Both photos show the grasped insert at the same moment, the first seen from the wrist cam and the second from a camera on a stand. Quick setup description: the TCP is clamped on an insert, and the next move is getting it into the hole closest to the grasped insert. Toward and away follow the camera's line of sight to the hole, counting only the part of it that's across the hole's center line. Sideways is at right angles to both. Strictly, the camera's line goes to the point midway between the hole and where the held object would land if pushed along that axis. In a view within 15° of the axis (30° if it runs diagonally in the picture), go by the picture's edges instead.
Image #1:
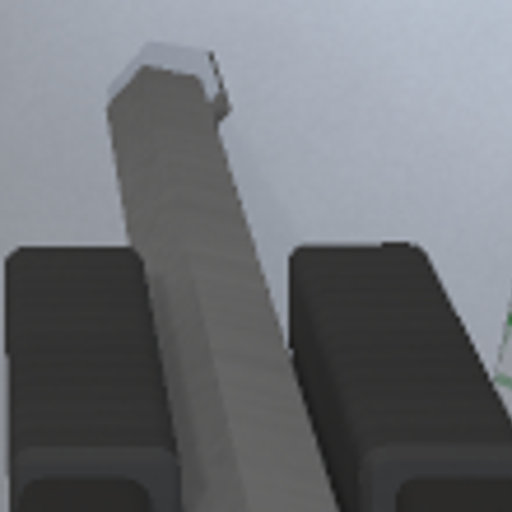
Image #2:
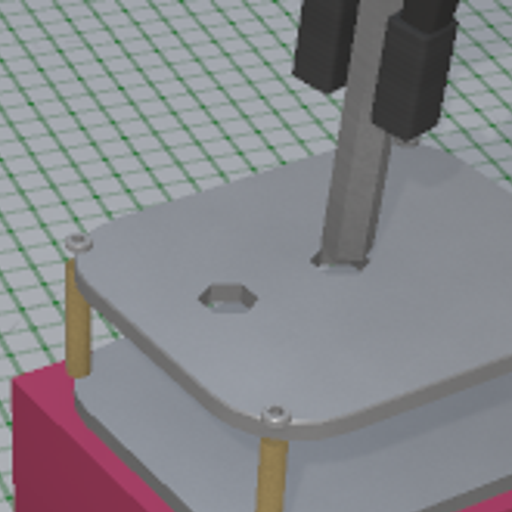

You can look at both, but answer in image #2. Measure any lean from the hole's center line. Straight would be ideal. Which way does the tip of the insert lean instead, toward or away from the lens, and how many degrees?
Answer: Away from the lens, 5°
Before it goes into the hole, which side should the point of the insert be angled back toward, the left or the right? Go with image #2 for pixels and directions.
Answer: It should be angled back toward the right.
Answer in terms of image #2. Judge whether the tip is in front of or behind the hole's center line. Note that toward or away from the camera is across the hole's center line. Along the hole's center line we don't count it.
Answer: in front
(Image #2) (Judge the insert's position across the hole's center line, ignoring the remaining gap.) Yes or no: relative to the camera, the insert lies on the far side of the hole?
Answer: No
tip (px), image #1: (162, 119)
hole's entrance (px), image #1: (169, 100)
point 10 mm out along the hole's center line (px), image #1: (196, 157)
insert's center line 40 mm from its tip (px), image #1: (235, 423)
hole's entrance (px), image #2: (340, 260)
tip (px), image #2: (346, 245)
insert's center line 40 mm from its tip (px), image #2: (379, 56)
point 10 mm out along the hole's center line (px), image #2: (344, 213)
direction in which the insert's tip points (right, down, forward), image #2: [-0.06, 0.65, 0.76]
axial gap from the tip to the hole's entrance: 4.1 mm
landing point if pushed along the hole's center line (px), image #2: (345, 264)
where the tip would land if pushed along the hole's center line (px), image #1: (152, 96)
